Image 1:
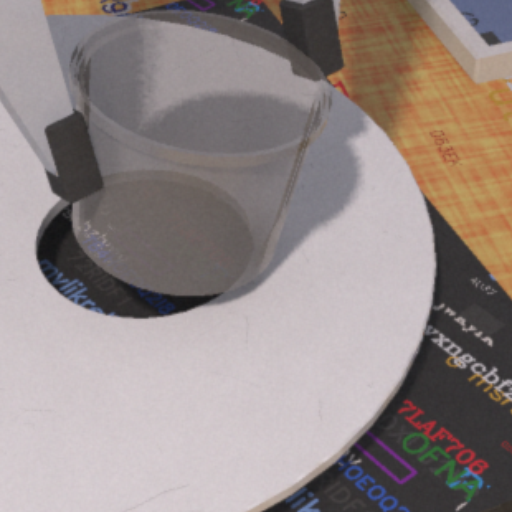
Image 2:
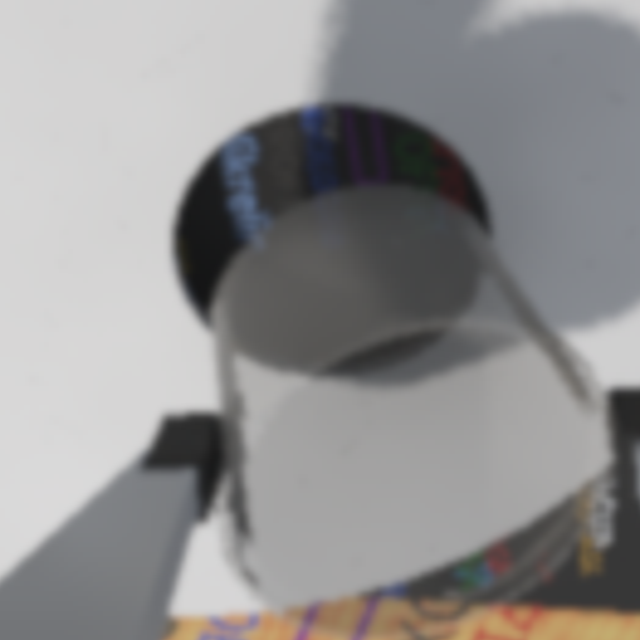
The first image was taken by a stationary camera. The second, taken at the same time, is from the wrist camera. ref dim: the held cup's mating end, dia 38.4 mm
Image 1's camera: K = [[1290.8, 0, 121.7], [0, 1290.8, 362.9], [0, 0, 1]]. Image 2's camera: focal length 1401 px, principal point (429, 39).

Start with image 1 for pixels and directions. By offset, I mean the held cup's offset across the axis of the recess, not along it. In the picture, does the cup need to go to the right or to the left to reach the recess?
It needs to go to the left.
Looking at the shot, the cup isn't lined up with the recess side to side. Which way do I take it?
Left
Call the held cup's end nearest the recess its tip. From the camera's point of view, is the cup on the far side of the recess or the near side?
The near side
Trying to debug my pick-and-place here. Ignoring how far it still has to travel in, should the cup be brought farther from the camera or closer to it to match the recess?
Farther
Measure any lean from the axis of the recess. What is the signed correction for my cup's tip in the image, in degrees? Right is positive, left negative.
10°
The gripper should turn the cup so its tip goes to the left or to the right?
So the tip goes to the right.
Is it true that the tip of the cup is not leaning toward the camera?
No
